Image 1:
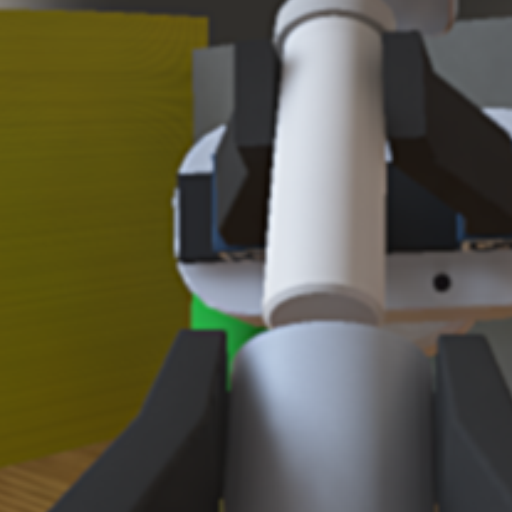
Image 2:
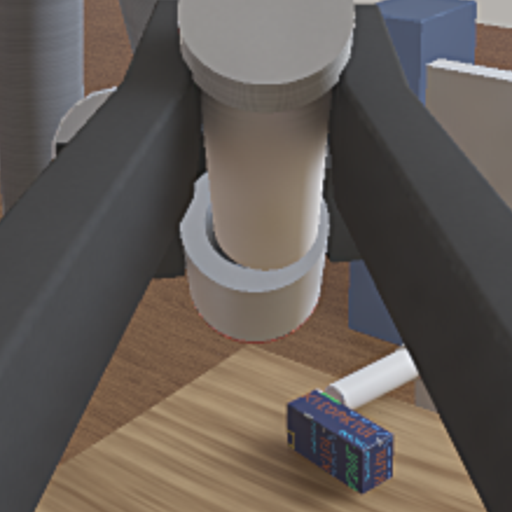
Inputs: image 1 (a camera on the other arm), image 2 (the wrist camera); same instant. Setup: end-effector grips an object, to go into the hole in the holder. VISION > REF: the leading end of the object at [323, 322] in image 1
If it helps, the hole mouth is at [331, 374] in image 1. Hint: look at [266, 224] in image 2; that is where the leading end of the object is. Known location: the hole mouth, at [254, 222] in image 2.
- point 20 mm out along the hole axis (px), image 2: [254, 172]
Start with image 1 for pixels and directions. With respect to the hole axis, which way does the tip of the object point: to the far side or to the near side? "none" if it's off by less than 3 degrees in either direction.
none
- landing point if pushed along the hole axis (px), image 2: [265, 252]
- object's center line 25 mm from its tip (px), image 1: [328, 188]
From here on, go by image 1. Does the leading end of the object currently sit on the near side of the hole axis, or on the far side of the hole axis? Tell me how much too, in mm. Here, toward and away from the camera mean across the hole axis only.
far side, 6.2 mm
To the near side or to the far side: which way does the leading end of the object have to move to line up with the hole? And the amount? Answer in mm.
near side, 6.2 mm
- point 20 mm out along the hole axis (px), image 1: [334, 254]
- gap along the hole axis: 12.2 mm
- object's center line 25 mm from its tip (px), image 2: [265, 155]
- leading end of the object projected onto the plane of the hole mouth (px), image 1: [321, 395]
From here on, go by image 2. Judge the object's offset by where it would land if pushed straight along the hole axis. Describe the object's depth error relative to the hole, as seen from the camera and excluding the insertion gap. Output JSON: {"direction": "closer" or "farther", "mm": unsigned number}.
{"direction": "closer", "mm": 6.0}
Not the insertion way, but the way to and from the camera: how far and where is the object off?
6.0 mm too close to the camera
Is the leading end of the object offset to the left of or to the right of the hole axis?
right
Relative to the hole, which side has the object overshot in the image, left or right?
Right
